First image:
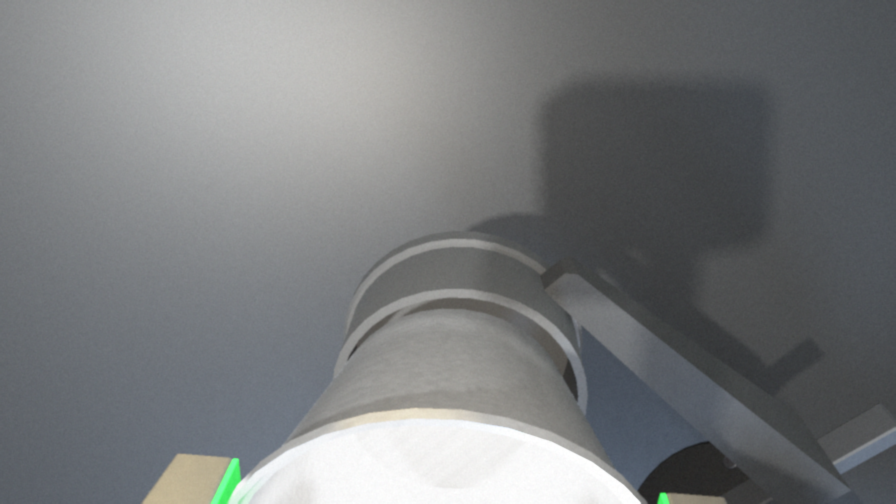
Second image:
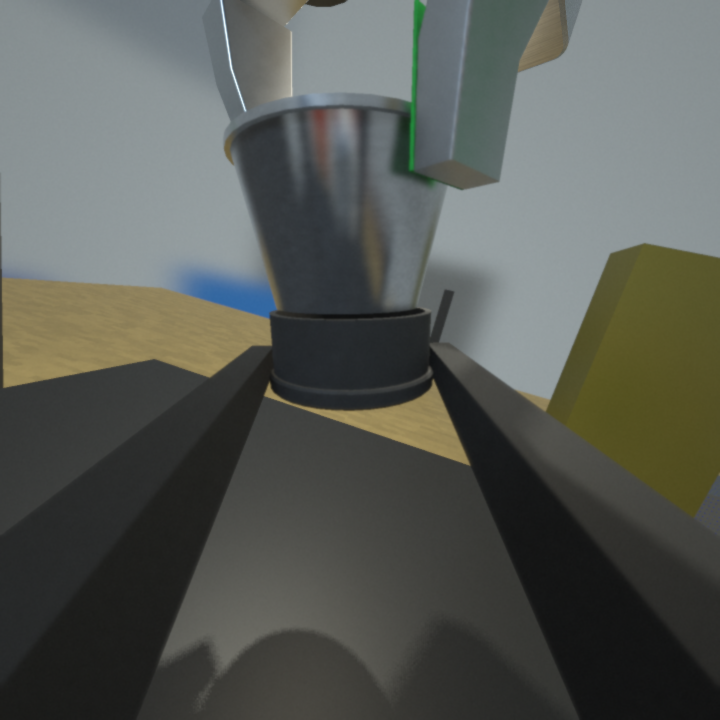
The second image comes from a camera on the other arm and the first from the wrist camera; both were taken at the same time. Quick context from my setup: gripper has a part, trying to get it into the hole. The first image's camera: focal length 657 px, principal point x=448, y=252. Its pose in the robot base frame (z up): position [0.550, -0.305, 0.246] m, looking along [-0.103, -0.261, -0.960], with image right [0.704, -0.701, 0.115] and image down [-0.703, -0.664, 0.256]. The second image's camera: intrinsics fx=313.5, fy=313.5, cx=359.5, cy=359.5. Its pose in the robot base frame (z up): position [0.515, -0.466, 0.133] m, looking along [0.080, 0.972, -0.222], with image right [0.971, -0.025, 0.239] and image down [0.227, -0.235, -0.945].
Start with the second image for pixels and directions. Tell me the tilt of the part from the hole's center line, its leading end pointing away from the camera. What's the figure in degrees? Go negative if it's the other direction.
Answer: 0.2

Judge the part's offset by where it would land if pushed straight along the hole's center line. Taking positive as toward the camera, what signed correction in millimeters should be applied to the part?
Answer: +0.6 mm

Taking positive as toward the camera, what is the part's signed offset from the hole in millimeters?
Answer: -0.6 mm
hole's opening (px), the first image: x=458, y=400
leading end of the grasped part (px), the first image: x=452, y=405
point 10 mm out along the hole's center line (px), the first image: x=456, y=433
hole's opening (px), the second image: x=350, y=310
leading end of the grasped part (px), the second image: x=347, y=306
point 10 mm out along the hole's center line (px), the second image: x=350, y=278
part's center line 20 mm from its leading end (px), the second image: x=346, y=242
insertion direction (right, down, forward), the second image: [0.01, 0.97, 0.25]
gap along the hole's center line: 1.2 mm
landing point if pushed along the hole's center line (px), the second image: x=347, y=310
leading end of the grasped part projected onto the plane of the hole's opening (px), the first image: x=452, y=401
